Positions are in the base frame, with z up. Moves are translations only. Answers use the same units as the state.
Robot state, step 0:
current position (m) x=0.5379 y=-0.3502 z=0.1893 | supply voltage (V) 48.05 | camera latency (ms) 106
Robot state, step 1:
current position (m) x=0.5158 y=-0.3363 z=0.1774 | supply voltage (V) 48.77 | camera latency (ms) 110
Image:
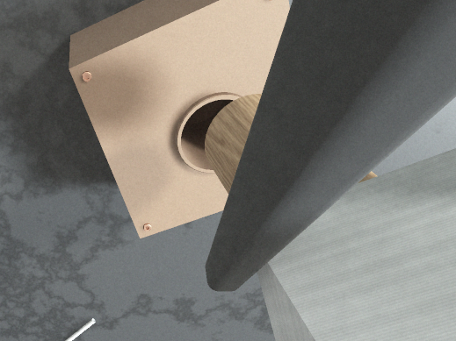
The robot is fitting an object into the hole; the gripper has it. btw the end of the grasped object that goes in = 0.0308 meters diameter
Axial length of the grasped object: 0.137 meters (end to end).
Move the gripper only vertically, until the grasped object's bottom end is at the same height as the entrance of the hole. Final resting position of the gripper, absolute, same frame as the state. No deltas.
x=0.5158 y=-0.3363 z=0.1423
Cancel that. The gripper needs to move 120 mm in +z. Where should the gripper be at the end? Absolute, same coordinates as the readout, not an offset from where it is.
x=0.5158 y=-0.3363 z=0.2974
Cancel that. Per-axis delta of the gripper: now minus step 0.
x=-0.0221 y=0.0139 z=-0.0119
